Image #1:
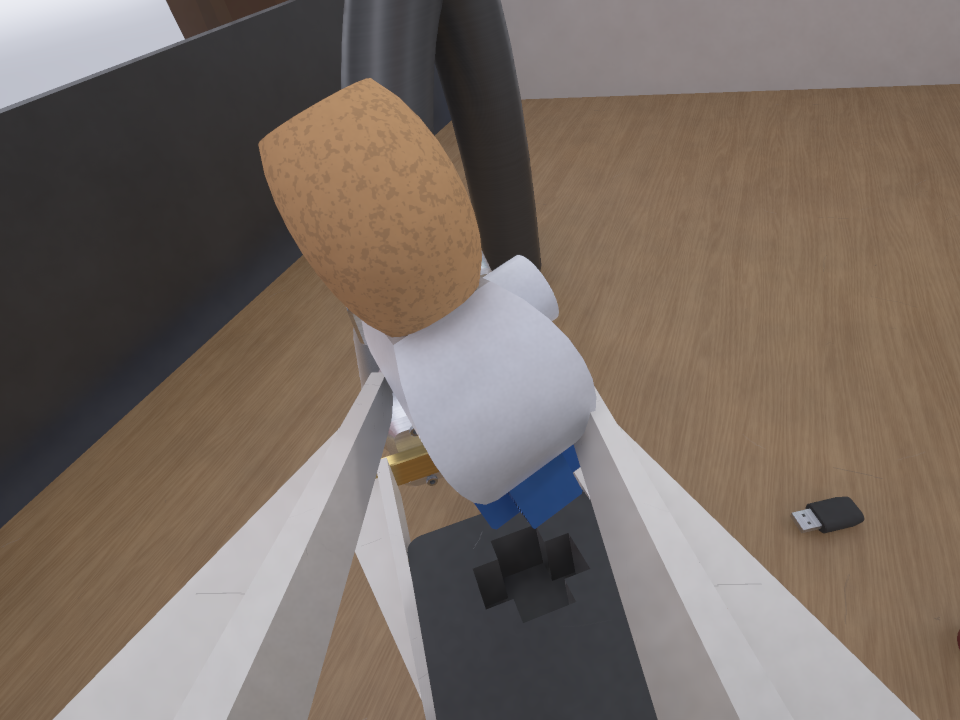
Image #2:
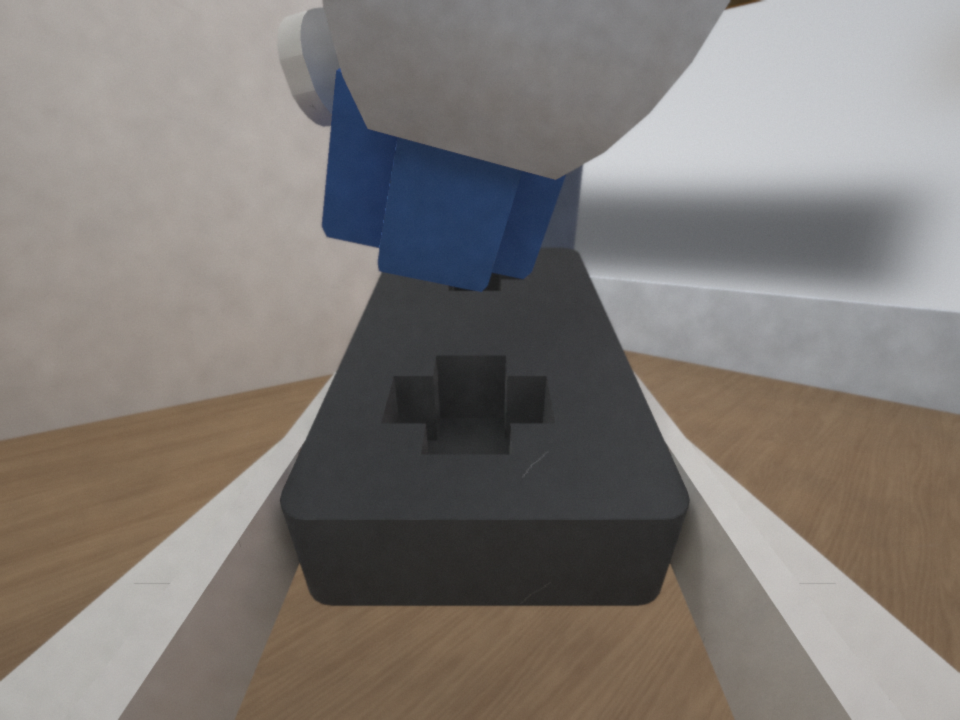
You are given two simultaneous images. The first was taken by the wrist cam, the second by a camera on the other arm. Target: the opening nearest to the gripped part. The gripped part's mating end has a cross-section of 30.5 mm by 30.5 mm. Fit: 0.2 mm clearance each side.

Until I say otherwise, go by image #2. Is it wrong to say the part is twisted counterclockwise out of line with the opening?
No
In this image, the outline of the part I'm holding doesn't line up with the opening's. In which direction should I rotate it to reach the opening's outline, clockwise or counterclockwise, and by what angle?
Clockwise, 7°.
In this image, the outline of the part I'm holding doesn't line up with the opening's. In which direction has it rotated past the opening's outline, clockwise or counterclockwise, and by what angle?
Counterclockwise, 7°.
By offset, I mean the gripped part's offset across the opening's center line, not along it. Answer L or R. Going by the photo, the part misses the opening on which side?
L
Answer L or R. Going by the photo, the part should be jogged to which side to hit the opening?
R
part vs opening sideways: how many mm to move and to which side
6 mm, right
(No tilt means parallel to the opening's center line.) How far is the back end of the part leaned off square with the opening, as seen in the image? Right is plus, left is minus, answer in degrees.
15°
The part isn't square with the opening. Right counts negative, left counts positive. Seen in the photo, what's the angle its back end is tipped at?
-15°
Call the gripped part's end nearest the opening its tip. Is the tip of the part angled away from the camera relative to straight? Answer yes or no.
yes
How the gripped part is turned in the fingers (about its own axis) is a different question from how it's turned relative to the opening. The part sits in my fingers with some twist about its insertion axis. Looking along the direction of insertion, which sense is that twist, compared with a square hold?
Counterclockwise
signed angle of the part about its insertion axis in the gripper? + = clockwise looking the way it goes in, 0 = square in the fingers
-23°
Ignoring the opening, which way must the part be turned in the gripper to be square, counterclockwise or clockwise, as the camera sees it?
It must be turned clockwise in the gripper.
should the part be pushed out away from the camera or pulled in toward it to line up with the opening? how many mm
pulled in toward the camera, 1 mm
